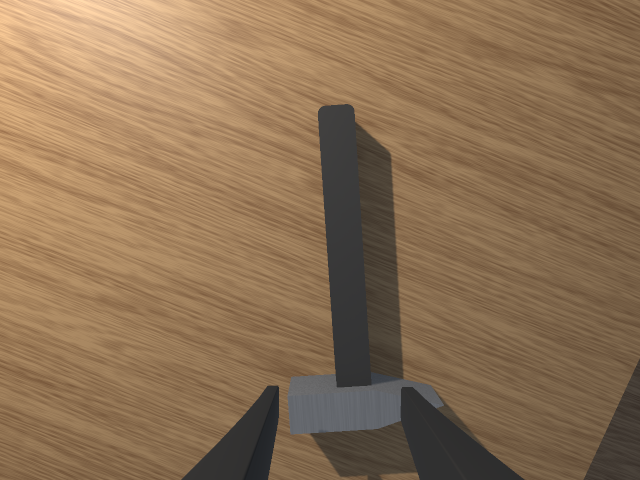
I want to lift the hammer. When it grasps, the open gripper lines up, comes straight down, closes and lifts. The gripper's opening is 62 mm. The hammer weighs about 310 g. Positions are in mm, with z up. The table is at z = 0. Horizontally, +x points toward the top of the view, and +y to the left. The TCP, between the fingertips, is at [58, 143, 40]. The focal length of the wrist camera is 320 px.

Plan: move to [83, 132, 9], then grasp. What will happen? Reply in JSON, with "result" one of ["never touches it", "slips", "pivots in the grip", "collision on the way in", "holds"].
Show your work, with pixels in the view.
Open fingertips: [304, 331] and [407, 332]
Their height above the table: 9 mm
Way in: clear.
The fingers overlap it by 8 mm from their tips.
Width at the pads: 20 mm
Once gripped, the pads press on it head-on.
Weight: about 310 g
Center of mass: [348, 384], 31 mm horizontally from the middle of where it's gripped
The pads can hold that.
Answer: {"result": "holds"}

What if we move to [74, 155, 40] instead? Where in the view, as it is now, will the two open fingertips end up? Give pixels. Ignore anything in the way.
[256, 370] and [378, 371]

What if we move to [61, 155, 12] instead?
[266, 370] and [370, 371]

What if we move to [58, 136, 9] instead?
[298, 373] and [400, 374]

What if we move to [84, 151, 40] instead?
[262, 351] and [385, 352]

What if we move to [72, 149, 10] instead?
[275, 350] and [378, 351]

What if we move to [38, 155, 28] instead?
[260, 424] and [373, 425]
